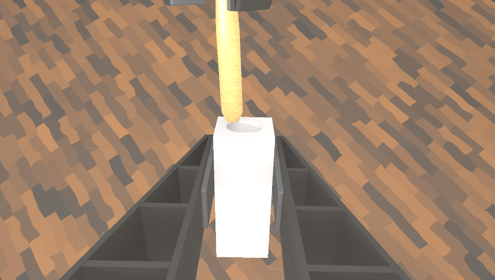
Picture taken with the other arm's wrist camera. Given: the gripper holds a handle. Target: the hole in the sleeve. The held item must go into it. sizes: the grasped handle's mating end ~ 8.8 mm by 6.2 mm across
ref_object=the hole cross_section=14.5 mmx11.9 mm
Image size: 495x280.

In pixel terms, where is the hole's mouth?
[244, 126]

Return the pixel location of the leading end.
[232, 120]

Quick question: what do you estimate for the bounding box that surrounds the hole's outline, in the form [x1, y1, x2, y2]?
[226, 120, 262, 132]

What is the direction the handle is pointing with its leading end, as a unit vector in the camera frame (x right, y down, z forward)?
[0.03, 0.92, 0.39]

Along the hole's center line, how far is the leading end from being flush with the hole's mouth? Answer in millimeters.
1.3 mm

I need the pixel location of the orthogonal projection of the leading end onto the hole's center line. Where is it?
[244, 123]

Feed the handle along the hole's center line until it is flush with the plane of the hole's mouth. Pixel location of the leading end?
[232, 123]

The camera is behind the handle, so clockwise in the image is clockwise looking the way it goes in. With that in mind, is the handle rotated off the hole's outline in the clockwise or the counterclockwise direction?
It's rotated off in the clockwise direction.

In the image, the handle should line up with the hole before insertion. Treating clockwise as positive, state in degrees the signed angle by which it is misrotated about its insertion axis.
+19°

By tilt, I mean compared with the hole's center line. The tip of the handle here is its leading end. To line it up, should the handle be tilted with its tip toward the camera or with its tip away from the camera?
Tilt it 3° with its tip away from the camera.

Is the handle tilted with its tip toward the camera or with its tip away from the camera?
It's tilted 3° with its tip toward the camera.

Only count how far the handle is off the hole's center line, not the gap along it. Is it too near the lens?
No

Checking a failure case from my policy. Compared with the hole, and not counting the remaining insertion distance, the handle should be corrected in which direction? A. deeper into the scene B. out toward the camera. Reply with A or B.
B

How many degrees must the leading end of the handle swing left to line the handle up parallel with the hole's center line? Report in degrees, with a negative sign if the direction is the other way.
3

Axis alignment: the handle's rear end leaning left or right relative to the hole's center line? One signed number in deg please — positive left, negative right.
3
